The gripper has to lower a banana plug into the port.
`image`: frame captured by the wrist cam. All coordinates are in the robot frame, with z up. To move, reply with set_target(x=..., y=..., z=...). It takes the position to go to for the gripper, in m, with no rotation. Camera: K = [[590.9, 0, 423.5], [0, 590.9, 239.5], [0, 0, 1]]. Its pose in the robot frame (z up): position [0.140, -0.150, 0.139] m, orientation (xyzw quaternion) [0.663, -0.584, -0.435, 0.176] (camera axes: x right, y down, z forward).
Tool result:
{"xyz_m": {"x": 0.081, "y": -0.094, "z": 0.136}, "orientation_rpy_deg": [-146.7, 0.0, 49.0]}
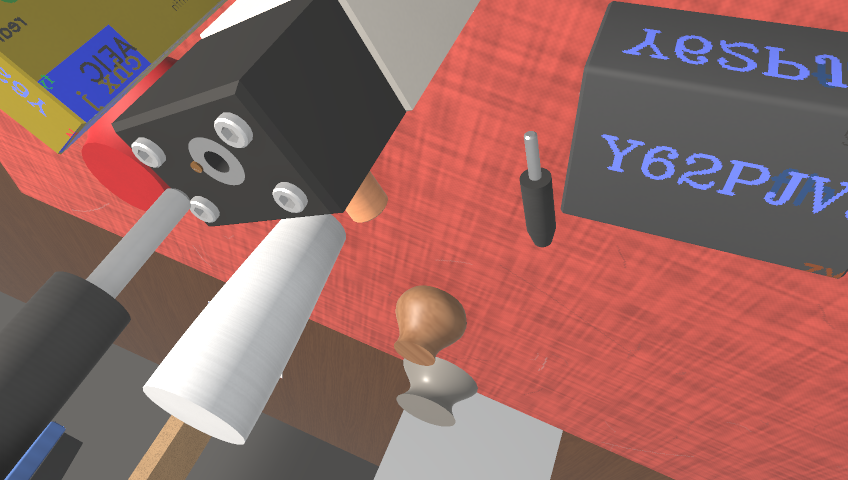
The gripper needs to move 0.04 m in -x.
set_target(x=0.041, y=-0.094, z=0.136)

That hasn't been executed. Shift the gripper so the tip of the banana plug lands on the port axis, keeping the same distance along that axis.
set_target(x=0.080, y=-0.095, z=0.136)
